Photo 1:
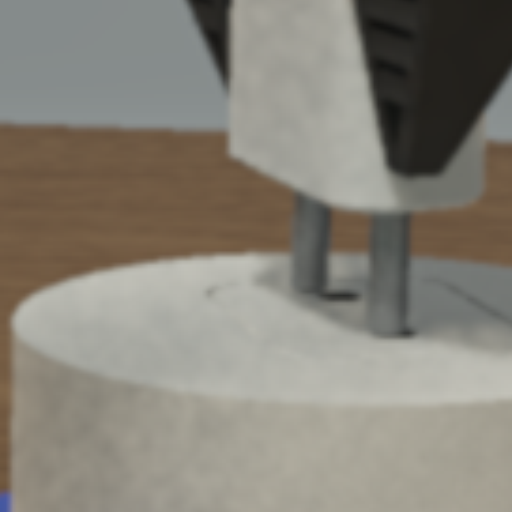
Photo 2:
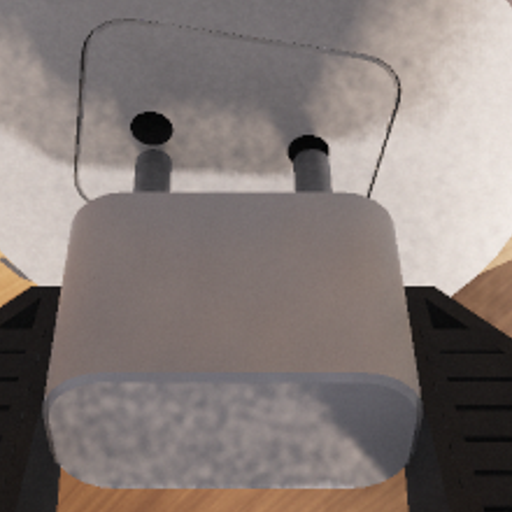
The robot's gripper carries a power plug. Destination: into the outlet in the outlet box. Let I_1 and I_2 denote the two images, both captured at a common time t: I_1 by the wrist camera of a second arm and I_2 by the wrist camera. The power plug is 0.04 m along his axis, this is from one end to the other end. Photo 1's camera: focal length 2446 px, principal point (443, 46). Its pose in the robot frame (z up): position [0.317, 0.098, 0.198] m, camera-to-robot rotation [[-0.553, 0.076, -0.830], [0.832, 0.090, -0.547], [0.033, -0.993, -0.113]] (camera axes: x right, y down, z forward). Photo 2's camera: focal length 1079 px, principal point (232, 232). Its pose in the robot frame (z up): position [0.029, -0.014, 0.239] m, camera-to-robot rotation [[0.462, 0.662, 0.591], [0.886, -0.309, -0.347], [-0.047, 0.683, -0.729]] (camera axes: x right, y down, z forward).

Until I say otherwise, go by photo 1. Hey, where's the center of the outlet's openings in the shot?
(365, 314)
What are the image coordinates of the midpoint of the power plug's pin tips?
(346, 310)
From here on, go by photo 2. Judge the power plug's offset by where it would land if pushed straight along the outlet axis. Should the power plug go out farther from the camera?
No
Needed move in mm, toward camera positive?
3 mm
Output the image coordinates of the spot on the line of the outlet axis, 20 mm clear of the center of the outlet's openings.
(221, 257)
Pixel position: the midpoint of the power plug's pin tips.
(232, 160)
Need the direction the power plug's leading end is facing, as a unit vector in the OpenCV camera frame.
[0.00, -0.70, 0.72]
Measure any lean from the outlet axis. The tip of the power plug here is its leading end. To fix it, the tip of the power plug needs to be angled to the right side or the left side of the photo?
It needs to be angled to the right side.
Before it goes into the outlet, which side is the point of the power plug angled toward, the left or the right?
It's angled toward the left.
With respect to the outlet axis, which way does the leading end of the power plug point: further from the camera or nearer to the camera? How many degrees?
Nearer, 1 degree
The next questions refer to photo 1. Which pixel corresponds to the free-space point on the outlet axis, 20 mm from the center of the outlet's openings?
(371, 136)
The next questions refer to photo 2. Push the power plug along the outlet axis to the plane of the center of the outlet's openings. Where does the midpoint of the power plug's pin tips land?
(232, 156)
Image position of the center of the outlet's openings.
(230, 140)
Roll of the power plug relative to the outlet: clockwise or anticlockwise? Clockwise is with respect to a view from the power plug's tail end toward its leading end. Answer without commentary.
Anticlockwise
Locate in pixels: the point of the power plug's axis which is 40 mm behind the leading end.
(232, 435)
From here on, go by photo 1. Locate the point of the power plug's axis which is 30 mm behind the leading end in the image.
(356, 43)
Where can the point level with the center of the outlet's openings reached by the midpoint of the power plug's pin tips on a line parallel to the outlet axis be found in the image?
(346, 316)
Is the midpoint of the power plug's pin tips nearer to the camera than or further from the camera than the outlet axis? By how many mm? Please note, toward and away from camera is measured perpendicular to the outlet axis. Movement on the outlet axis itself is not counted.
Nearer, 1 mm
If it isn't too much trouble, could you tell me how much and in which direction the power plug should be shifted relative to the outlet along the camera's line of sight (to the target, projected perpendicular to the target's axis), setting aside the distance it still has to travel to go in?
1 mm away from the camera
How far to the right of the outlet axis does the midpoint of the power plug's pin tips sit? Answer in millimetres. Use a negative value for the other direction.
-2
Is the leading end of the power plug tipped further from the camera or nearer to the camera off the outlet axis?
Further
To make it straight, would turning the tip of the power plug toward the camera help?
Yes
